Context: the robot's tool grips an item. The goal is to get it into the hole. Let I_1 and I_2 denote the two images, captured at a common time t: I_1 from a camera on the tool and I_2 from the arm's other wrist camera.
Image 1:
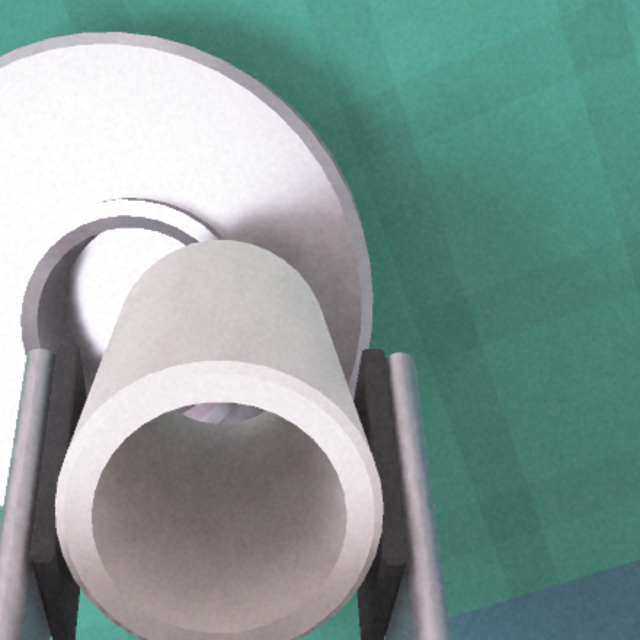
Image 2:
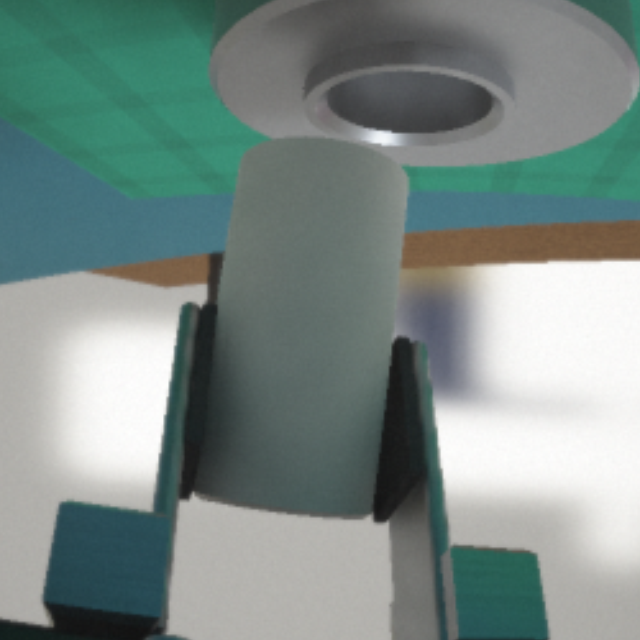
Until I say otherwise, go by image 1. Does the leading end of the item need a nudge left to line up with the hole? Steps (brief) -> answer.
Tip at x=221, y=346, hole at x=130, y=331
Gap along the axis ≈ 13.7 mm
Pushed straight in, it lands at x=231, y=328
Its miss has a component of 100.3 px right
Scale that way ≈ 6.64 px/mm
Offset = 100.3 / 6.64 = 15.1 mm
Answer: yes
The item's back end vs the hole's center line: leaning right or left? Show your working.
Tip at x=221, y=346
50 mm back along its center line: x=219, y=496
If it were straight, that would be at x=161, y=455
The difference has a component of 57.4 px right
At about 10.82 px/mm, that's 57.4 / 10.82 = 5.3 mm
Its back end leans asin(5.3 / 50) = 6° that way, so its tip points left
Answer: right
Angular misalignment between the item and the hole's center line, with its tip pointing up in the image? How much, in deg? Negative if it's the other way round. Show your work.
Tip at x=221, y=346
50 mm back along its center line: x=219, y=496
If it were straight, that would be at x=161, y=455
The difference has a component of 40.6 px down in the image
At about 10.36 px/mm, that's 40.6 / 10.36 = 3.9 mm
Its back end leans asin(3.9 / 50) = 4° that way, so its tip points up in the image
Answer: 4
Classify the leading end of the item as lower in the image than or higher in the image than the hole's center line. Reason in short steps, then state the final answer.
Tip at x=221, y=346, hole at x=130, y=331
Gap along the axis ≈ 13.7 mm
Pushed straight in, it lands at x=231, y=328
Its miss has a component of 4.8 px up in the image
Scale that way ≈ 6.67 px/mm
Offset = 4.8 / 6.67 = 0.7 mm
Answer: higher
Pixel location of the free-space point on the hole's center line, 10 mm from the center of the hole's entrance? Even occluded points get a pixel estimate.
x=117, y=344
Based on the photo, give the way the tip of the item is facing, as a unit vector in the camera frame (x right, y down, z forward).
[-0.01, -0.40, 0.92]
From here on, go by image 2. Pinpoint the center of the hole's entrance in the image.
x=410, y=113
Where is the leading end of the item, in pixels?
x=324, y=175
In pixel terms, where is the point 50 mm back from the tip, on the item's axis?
x=284, y=471
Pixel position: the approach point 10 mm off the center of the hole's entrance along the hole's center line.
x=409, y=164
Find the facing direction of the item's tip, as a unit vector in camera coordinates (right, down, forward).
[0.13, -0.99, 0.08]
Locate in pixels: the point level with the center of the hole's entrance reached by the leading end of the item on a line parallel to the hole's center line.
x=326, y=103
